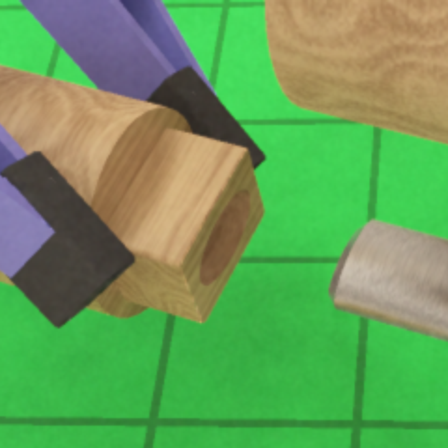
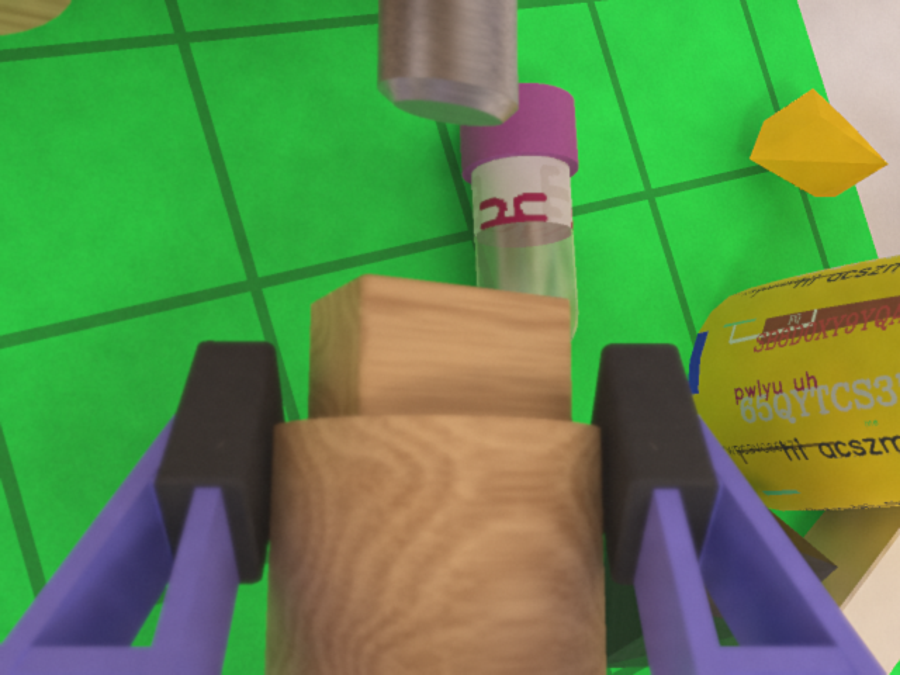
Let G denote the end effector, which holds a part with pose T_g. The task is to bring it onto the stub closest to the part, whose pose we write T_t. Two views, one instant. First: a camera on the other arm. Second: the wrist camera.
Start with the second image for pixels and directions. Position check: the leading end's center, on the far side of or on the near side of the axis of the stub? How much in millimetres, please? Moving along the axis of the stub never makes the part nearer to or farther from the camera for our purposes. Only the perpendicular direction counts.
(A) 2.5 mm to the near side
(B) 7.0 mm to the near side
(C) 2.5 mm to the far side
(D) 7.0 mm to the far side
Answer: C
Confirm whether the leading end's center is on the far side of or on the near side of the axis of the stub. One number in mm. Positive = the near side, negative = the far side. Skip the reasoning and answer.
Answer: -2.5
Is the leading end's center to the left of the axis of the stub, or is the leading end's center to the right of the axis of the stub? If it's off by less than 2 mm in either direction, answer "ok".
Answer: ok
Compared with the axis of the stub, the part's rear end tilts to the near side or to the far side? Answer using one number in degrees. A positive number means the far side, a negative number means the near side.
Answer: 0
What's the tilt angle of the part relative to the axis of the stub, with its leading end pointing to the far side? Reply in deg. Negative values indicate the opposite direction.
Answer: 0
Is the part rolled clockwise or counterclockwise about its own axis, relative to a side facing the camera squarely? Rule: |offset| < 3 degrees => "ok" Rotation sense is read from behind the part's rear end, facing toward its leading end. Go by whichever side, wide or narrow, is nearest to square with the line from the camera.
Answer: clockwise
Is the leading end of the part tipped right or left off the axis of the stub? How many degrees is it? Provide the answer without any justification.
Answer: 0 degrees
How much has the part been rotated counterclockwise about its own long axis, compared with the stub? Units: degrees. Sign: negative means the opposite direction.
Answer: -2
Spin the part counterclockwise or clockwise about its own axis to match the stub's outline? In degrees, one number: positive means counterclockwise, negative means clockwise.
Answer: 2
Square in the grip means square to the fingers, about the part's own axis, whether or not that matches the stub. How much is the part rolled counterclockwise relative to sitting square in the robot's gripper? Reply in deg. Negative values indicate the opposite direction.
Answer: -26
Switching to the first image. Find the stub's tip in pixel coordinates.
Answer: (345, 260)
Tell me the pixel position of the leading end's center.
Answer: (225, 237)
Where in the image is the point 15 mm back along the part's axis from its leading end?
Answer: (151, 216)
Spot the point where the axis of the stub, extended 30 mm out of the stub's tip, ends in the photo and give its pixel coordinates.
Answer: (189, 217)
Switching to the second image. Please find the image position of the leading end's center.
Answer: (439, 301)
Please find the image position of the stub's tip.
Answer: (449, 113)
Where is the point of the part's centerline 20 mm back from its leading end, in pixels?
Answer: (438, 465)
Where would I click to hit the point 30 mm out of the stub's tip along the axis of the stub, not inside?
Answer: (448, 350)
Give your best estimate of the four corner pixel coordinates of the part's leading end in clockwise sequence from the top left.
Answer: (308, 303), (363, 272), (574, 298), (498, 323)
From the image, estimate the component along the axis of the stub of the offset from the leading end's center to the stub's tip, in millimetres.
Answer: 23.4 mm
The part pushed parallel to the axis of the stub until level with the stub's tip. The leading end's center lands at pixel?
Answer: (440, 121)
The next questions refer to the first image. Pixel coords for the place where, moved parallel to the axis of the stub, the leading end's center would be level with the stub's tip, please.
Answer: (346, 271)
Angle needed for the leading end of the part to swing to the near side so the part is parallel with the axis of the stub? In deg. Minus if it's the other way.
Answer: 0
